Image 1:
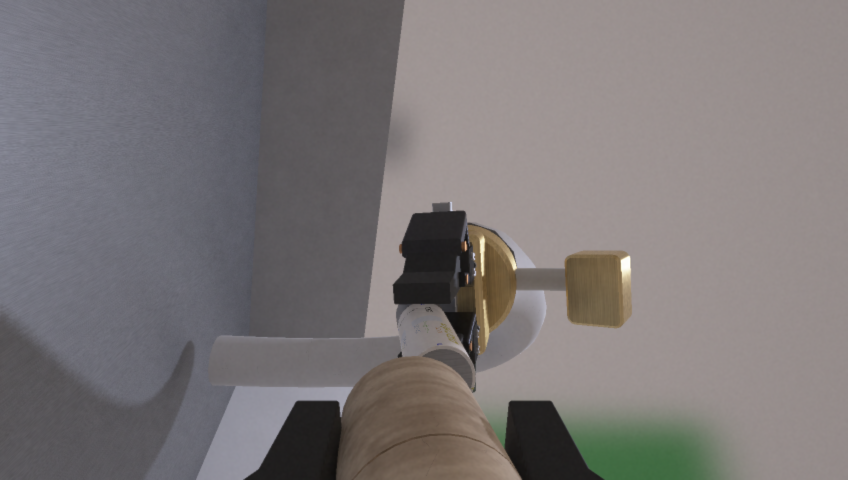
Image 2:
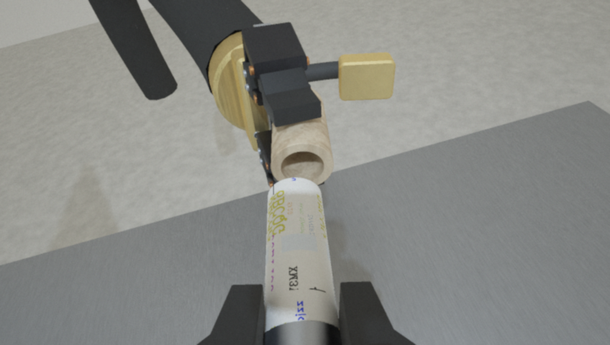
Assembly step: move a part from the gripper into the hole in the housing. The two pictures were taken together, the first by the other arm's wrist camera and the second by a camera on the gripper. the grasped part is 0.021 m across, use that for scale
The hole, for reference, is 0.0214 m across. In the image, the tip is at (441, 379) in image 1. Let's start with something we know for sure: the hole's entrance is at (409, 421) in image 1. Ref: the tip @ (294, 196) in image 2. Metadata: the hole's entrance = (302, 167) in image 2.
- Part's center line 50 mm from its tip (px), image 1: (423, 327)
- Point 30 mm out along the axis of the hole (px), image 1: (398, 369)
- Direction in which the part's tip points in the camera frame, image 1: [0.11, 0.11, -0.99]
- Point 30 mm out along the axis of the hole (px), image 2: (305, 216)
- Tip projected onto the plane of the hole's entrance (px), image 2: (292, 148)
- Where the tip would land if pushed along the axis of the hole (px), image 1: (465, 432)
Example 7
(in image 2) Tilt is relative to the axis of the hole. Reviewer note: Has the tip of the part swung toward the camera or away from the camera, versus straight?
The tip has swung 2° away from the camera.
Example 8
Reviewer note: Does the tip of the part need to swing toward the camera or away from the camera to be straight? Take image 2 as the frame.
The tip needs to swing 2° toward the camera.
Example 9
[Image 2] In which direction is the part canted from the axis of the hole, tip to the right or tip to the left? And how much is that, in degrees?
Left, 1°
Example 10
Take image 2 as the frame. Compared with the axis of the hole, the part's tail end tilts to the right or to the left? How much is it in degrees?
Right, 1°
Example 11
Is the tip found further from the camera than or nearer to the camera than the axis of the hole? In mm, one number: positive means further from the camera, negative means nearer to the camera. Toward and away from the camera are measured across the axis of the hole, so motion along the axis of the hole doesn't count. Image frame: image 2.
-12.9
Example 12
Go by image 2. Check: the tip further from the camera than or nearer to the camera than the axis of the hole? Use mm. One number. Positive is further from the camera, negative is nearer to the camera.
-12.9
